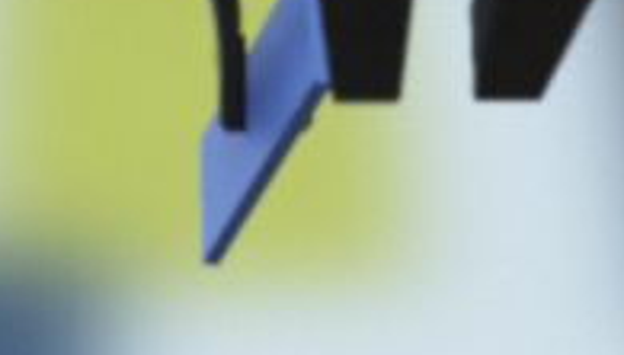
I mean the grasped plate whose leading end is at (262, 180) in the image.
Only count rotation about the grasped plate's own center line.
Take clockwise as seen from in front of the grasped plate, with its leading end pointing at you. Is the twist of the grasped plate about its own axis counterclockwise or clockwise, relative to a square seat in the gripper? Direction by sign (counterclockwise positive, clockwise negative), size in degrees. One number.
-17
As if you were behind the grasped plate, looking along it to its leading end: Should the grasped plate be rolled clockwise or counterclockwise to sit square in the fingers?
clockwise
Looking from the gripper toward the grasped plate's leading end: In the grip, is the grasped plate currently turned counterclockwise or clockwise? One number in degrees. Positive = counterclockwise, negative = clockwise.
17
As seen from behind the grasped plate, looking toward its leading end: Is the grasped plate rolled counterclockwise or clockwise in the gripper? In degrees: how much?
counterclockwise, 17 degrees
